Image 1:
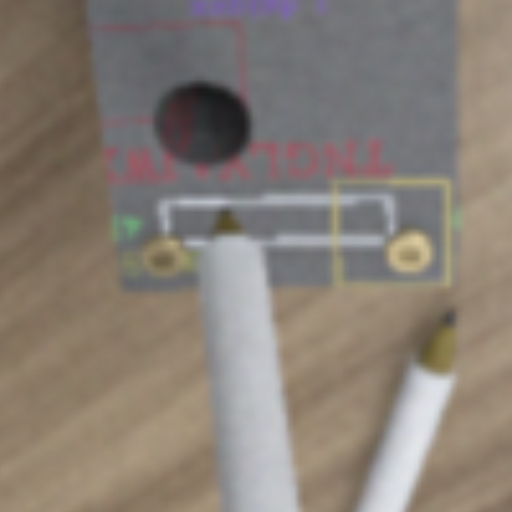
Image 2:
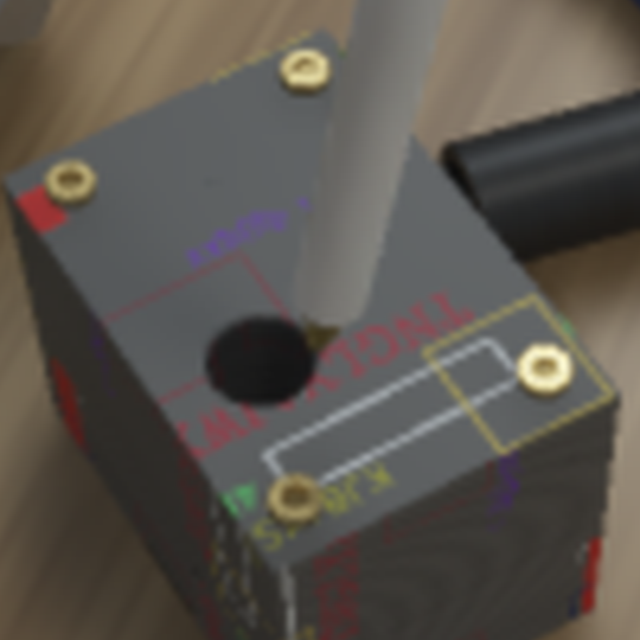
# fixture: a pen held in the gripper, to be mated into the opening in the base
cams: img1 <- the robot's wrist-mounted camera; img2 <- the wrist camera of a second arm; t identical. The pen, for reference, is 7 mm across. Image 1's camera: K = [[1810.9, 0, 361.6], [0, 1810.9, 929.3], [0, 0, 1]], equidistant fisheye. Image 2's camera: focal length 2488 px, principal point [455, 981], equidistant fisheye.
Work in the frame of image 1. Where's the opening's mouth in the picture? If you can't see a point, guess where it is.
[201, 126]
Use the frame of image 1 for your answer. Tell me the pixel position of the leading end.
[224, 206]
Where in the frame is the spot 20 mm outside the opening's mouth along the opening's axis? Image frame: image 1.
[183, 215]
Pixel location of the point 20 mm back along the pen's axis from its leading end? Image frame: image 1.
[237, 317]
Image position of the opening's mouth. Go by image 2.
[260, 360]
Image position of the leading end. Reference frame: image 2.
[314, 356]
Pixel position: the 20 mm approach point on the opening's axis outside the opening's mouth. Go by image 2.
[248, 238]
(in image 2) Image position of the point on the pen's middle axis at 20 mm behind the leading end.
[344, 232]
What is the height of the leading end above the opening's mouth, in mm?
6.7 mm
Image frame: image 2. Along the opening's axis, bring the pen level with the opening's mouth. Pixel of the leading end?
[317, 395]
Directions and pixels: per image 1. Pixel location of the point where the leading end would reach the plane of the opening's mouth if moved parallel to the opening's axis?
[228, 177]
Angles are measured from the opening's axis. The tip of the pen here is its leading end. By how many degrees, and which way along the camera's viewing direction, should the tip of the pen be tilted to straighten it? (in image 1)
4° away from the camera
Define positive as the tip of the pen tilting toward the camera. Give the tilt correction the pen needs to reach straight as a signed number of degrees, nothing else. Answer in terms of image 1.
-4
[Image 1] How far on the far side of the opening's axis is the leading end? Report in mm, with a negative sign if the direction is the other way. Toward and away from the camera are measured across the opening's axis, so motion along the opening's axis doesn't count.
+5.9
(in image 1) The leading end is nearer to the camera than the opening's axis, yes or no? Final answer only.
no
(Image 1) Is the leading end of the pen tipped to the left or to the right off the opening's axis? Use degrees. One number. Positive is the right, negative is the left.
-9
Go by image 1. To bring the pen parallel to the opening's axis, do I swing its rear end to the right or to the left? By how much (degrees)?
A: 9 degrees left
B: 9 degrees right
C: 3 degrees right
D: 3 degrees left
A
